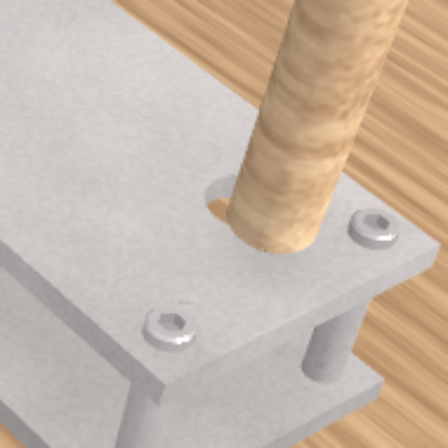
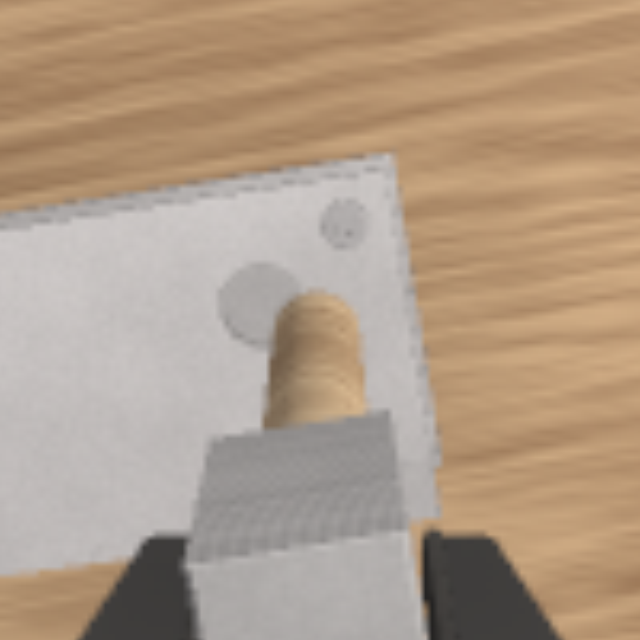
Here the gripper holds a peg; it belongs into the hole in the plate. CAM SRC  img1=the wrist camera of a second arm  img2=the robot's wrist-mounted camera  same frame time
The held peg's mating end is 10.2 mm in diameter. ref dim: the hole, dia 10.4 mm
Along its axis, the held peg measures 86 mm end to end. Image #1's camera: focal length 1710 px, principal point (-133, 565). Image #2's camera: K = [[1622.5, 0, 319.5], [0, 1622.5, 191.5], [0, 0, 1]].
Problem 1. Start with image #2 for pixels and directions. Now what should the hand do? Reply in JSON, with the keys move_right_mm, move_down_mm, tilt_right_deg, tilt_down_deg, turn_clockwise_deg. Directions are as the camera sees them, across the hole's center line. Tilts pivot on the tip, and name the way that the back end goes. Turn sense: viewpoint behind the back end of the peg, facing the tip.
{"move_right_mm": -6.7, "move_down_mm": -2.6, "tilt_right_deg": -5, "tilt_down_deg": -3, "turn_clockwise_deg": 0}
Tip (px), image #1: (270, 224)
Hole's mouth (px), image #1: (249, 202)
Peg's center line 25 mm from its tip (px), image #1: (336, 39)
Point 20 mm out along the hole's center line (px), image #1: (294, 50)
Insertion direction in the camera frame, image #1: [-0.07, 0.64, 0.77]
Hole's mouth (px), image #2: (262, 305)
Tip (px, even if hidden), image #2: (316, 332)
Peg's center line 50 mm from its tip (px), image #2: (315, 474)
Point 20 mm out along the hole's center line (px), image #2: (239, 339)
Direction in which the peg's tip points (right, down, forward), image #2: [0.00, -0.16, 0.99]
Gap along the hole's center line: 2.7 mm
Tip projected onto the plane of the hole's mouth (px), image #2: (318, 327)
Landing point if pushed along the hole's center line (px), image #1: (264, 243)
